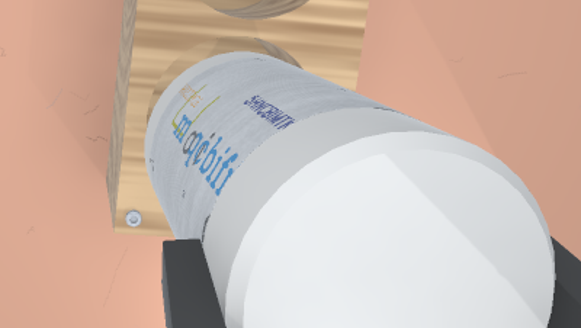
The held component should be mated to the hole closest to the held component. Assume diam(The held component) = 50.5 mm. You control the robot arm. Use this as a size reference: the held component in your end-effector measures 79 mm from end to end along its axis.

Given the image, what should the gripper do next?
Tilt the held component's rear end 2 degrees left, pivoting on its leading end. Move the held component 4.7 mm right. Then guide it straight in.
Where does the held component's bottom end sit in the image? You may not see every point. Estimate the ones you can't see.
(236,143)
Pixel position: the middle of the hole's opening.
(233,122)
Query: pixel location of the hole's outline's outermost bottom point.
(231,206)
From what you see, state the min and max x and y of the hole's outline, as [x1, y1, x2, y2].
[146, 35, 319, 206]
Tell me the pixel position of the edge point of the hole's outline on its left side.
(146,124)
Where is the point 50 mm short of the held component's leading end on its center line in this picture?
(314,221)
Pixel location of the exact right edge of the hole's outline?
(319,121)
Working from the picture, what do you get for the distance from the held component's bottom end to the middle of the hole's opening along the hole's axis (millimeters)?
20.6 mm
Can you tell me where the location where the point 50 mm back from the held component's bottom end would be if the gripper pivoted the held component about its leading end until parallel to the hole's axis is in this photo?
(305,221)
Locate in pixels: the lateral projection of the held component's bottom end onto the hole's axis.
(253,142)
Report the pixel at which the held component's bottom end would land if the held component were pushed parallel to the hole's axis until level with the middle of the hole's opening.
(218,123)
